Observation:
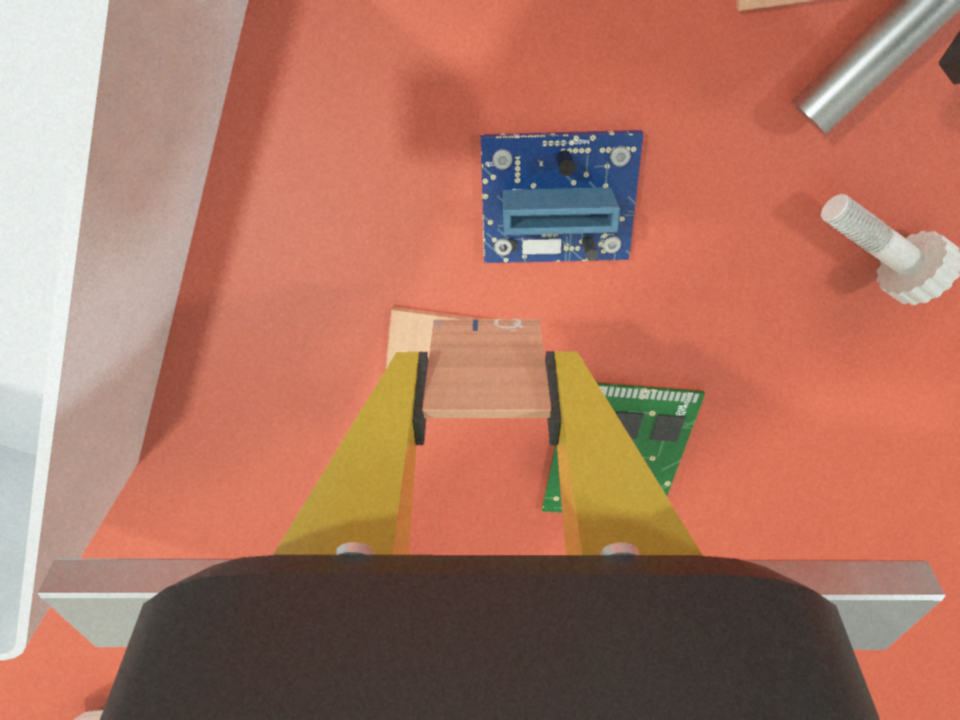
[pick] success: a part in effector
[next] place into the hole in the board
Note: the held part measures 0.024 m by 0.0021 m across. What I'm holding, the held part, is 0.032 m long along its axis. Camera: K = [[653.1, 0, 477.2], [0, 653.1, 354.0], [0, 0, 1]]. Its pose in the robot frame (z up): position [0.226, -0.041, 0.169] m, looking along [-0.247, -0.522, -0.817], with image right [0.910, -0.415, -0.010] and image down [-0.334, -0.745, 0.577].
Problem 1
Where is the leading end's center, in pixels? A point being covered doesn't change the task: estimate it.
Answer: (486, 322)

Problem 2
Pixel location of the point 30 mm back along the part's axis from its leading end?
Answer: (486, 407)

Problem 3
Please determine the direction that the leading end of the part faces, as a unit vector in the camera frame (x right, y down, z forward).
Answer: [0.01, -0.58, 0.82]

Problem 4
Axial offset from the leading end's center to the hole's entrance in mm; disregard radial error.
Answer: 27.0 mm

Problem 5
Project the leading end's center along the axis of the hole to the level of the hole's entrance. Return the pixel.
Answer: (486, 267)

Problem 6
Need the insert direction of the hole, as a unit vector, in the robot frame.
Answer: [0.00, 0.00, -1.00]

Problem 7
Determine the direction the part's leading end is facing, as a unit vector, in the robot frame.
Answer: [0.00, 0.00, -1.00]

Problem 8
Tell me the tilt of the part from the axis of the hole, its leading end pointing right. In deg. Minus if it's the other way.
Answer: 0

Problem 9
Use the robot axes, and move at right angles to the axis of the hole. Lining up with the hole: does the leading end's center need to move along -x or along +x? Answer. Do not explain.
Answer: +x

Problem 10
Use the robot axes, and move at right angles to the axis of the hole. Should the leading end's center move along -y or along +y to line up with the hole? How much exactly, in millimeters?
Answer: +y, 3.8 mm

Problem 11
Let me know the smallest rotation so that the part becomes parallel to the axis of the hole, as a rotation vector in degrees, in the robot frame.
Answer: [0, 0, 0]

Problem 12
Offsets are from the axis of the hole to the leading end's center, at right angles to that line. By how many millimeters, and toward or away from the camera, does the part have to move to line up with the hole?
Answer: 10.0 mm toward the camera.

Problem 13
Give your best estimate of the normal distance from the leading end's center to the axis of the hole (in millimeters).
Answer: 22.5 mm
